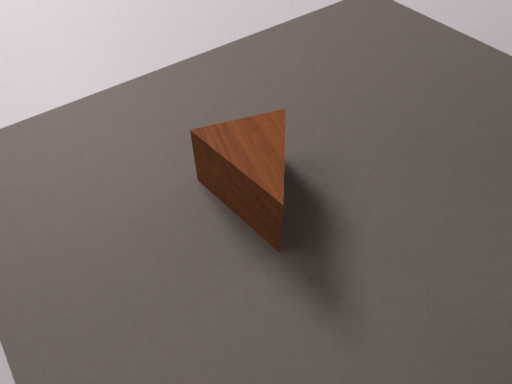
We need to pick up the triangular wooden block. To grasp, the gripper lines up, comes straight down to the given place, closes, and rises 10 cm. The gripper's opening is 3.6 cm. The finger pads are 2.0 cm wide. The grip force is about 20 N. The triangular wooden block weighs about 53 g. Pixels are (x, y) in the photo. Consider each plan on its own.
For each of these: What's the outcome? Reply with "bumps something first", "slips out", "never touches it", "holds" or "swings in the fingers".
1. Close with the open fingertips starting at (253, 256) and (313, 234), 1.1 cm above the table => holds
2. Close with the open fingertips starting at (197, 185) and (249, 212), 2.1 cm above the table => bumps something first
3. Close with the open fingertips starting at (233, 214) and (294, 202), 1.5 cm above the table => holds
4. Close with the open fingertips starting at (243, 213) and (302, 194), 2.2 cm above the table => holds
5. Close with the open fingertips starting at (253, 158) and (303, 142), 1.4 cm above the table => bumps something first
